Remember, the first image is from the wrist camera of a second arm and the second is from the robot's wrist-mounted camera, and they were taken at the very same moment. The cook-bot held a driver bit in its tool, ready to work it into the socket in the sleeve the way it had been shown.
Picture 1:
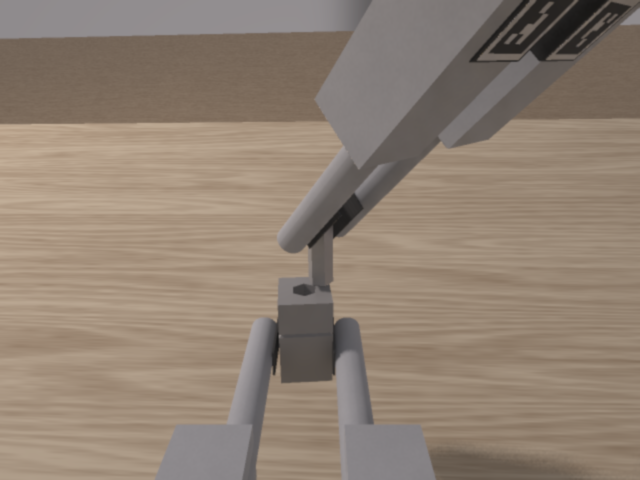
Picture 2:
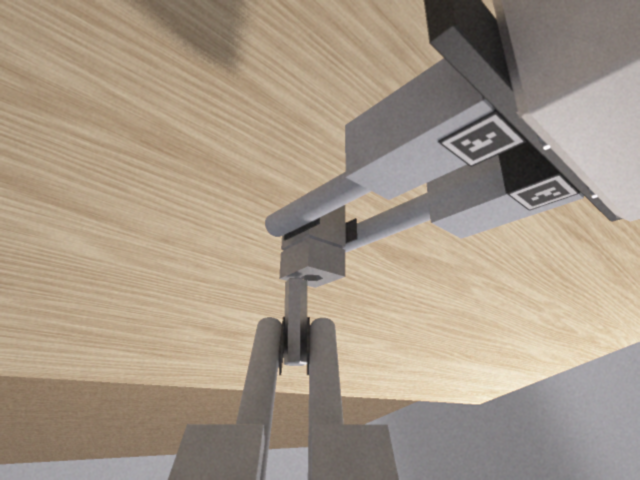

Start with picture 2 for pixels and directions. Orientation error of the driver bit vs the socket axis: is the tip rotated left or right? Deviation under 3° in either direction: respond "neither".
neither
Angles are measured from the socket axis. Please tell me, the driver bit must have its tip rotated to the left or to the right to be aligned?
To the right.
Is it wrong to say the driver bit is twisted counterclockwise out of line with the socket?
No
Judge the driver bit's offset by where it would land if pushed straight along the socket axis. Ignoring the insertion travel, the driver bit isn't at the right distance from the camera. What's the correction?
Move it farther from the camera.
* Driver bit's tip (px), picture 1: (321,281)
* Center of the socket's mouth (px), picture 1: (304,289)
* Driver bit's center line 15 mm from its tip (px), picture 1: (320,246)
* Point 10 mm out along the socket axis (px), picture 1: (303,265)
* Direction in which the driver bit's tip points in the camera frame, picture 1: [0.02, 0.91, 0.41]
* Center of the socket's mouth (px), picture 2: (311,277)
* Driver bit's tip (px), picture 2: (296,280)
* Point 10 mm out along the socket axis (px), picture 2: (311,300)
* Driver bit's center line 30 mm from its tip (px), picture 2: (295,352)
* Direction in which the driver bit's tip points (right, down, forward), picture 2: [-0.01, -0.91, 0.41]
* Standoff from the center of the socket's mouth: 2 mm
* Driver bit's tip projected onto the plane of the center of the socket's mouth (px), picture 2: (296,276)
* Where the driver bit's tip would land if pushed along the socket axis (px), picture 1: (321,286)
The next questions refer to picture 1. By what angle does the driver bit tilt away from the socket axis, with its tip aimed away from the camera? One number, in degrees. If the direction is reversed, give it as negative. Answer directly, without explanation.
2
